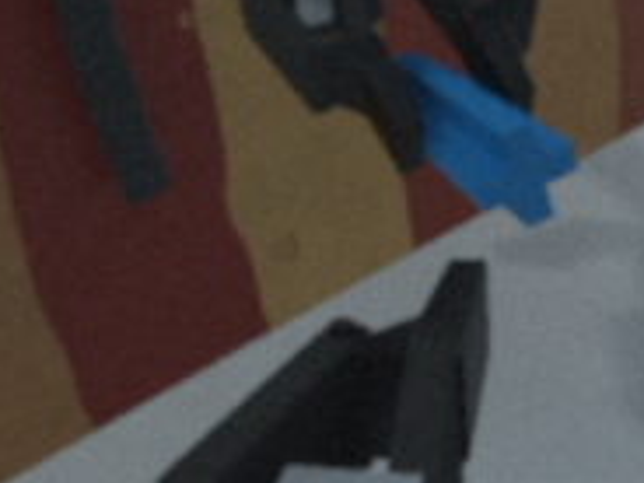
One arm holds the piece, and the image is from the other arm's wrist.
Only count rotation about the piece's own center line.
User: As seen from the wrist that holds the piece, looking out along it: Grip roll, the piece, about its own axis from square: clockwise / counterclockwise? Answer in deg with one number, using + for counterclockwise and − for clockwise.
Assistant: -7
